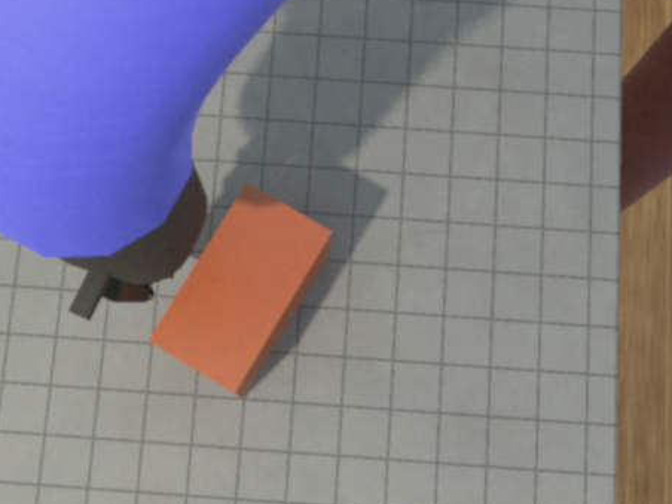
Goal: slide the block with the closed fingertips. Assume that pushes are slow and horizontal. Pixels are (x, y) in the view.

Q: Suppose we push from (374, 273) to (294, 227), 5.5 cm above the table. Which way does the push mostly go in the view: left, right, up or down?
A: left

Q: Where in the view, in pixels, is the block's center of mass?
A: (245, 294)

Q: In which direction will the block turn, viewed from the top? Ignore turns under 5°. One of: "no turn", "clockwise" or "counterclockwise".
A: counterclockwise
